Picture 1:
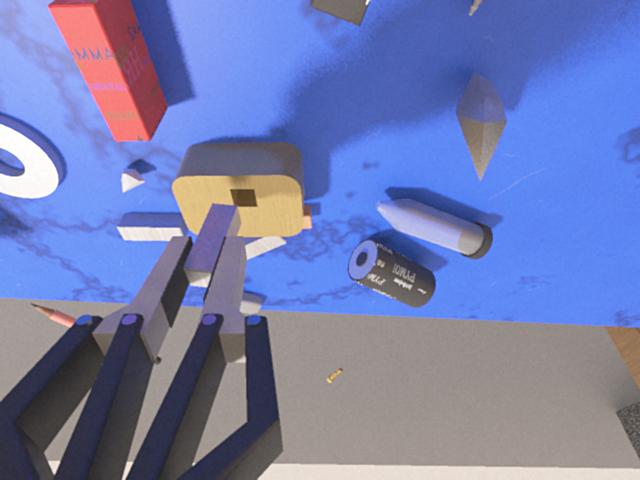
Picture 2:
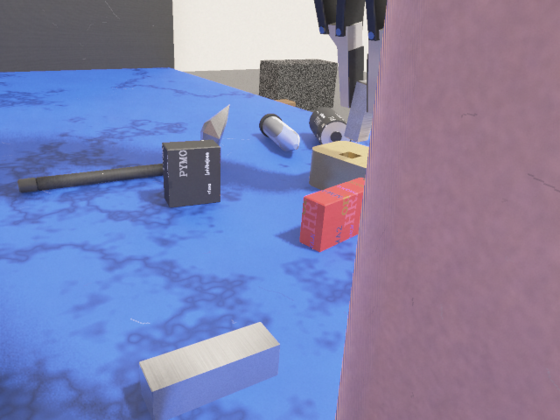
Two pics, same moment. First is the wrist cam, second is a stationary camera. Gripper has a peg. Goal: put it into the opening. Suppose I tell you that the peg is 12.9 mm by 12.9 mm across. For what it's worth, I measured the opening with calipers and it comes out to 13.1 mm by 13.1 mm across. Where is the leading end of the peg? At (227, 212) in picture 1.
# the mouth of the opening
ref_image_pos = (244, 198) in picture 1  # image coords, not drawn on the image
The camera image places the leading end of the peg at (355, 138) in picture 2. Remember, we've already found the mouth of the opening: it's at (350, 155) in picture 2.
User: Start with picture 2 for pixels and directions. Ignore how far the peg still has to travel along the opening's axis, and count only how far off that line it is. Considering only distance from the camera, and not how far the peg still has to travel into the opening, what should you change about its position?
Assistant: Move it farther from the camera
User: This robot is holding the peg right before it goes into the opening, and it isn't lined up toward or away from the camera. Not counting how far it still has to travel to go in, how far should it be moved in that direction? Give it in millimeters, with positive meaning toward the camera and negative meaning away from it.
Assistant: -6.6 mm
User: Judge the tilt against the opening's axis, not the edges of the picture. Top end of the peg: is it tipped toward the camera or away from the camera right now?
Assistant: toward
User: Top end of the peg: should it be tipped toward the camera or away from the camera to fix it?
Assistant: away
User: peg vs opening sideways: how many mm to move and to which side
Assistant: 2.4 mm, left
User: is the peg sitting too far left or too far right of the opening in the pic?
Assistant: too far right
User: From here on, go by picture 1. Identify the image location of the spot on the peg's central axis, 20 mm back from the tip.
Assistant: (215, 242)
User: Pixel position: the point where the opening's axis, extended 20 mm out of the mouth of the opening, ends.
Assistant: (238, 224)
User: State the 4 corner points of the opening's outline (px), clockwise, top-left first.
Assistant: (229, 189), (254, 188), (257, 206), (234, 207)
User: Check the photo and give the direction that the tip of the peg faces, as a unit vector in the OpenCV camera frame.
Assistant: [0.12, -0.75, 0.65]
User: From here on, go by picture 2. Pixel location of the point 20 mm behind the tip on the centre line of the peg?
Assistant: (362, 112)
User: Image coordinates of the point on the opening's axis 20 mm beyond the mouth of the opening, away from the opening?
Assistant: (353, 129)
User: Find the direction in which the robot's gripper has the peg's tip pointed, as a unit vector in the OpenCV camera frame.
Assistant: [-0.15, 0.86, 0.48]
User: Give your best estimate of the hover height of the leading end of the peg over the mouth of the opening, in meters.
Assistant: 0.0150
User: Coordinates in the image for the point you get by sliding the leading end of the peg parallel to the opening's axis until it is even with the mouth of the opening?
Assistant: (353, 157)
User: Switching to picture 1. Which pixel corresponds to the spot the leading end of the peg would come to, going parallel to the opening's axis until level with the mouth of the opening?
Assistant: (232, 192)
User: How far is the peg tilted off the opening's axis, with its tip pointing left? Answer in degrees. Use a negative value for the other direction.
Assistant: -7
